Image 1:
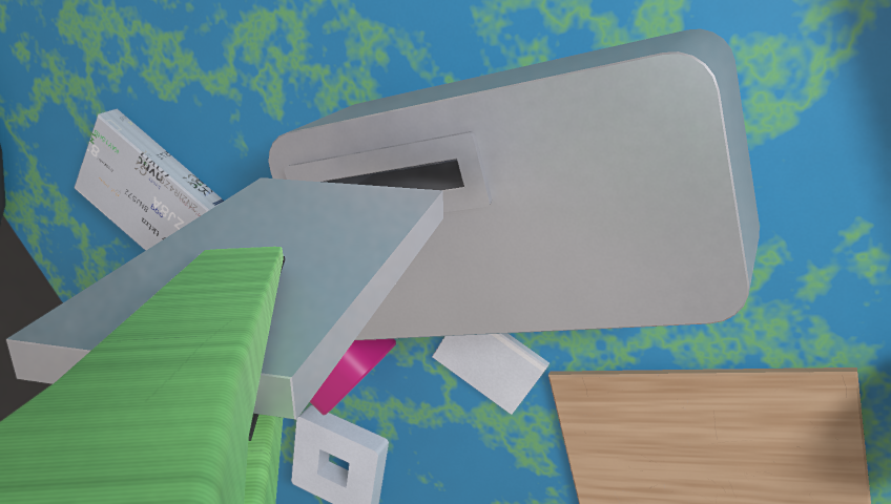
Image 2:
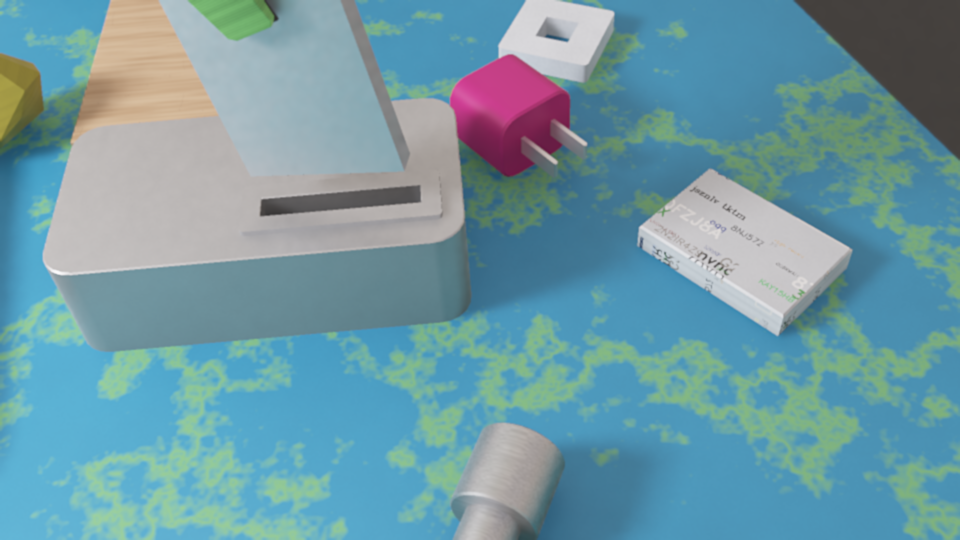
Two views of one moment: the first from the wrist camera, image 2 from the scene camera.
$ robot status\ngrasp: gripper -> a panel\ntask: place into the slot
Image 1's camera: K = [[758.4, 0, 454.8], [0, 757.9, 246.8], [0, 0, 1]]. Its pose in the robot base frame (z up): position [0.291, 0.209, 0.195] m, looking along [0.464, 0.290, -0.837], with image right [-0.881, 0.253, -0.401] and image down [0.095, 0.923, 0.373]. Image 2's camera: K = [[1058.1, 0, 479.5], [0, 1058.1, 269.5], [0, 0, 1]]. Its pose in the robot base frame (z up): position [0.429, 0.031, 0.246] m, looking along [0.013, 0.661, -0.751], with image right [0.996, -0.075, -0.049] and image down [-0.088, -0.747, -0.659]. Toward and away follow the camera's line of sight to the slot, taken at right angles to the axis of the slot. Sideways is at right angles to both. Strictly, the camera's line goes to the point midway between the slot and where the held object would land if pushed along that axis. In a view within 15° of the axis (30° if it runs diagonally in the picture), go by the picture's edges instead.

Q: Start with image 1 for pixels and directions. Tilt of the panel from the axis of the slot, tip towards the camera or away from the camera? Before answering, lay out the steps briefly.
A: If it were straight, the panel would be seen about 37° from end-on
It's seen about 29° from end-on
Its tail end leans 37 - 29 = 8° towards the camera, so its tip points away from the camera
Answer: Away
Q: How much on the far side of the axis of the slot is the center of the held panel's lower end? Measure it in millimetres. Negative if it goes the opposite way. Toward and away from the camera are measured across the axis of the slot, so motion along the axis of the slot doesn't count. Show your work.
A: Image 1: tip at (350, 197), slot at (380, 185)
Image 2: tip at (329, 165), slot at (340, 200)
Let g be the gap along the axis, d the offset away from image 1's camera, and s the offset downward in image 1
s ≈ -1.5 mm
In image 1 it looks 7.4 mm out along the axis: 0.57 g + 0.82 d + 0.01 s = 7.4
In image 2 it looks -1.1 mm across the axis (right is positive): 0.98 d - 0.17 s = -1.1
Solving: g = 15.0 mm, d = -1.4 mm
Answer: -1.4
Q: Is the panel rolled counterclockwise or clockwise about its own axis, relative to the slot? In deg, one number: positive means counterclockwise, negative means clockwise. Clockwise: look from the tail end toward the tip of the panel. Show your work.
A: Across its tip, its midline runs from (349, 183) to (351, 210)
Matched to the slot, that would run from (346, 183) to (354, 210)
So it's rolled about 15° clockwise
Answer: -15
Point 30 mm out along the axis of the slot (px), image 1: (314, 227)
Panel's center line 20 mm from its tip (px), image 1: (316, 227)
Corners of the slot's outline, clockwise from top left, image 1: (305, 184), (456, 159), (463, 187), (313, 209)
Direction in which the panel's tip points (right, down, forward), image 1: [0.24, -0.38, 0.89]
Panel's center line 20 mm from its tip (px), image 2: (304, 109)
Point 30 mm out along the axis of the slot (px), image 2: (323, 118)
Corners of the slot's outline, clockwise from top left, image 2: (261, 198), (420, 184), (421, 201), (259, 216)
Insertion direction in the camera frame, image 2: [0.05, 0.66, 0.75]
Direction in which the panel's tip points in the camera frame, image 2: [0.22, 0.66, 0.72]
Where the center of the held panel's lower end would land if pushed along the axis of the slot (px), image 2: (337, 205)
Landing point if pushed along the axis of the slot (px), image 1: (381, 178)
